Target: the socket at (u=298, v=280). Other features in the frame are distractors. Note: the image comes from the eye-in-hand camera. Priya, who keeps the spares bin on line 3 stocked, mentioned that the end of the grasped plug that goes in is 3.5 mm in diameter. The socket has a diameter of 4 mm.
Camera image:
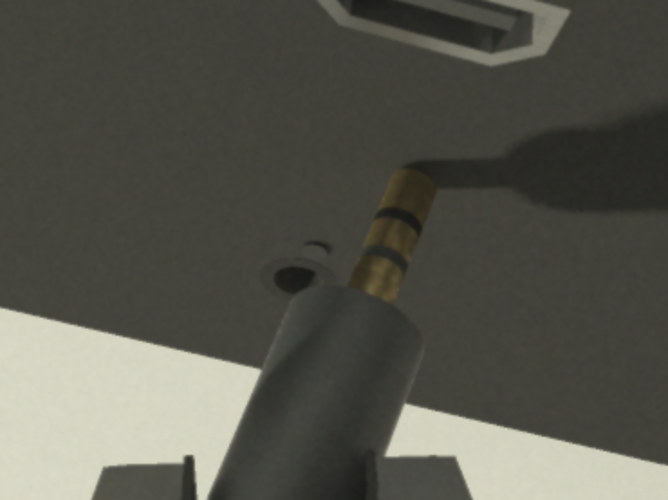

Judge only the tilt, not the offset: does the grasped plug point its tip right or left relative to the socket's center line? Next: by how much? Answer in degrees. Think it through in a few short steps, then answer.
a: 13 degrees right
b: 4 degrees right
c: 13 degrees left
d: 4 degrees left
Tip at (416, 179)
20 mm back along its center line: (328, 399)
If it were straight, that would be at (393, 413)
The difference has a component of 66.5 px left
At about 14.77 px/mm, that's 66.5 / 14.77 = 4.5 mm
Its rear end leans asin(4.5 / 20) = 13° that way, so its tip points right
=> a
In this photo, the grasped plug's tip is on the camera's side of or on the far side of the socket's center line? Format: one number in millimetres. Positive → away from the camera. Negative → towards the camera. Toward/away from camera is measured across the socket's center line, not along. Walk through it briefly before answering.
Tip at (416, 179), socket at (298, 280)
Gap along the axis ≈ 0.4 mm
Pushed straight in, it lands at (416, 174)
Its miss has a component of 118.2 px towards the camera
Scale that way ≈ 7.64 px/mm
Offset = 118.2 / 7.64 = 15.5 mm
=> -15.5
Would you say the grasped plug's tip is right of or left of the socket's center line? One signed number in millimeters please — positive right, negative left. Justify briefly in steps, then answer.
Tip at (416, 179), socket at (298, 280)
Gap along the axis ≈ 0.4 mm
Pushed straight in, it lands at (416, 174)
Its miss has a component of 105.3 px right
Scale that way ≈ 13.02 px/mm
Offset = 105.3 / 13.02 = 8.1 mm
=> 8.1
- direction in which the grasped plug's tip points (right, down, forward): [0.33, -0.79, 0.52]
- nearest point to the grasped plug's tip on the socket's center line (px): (297, 284)
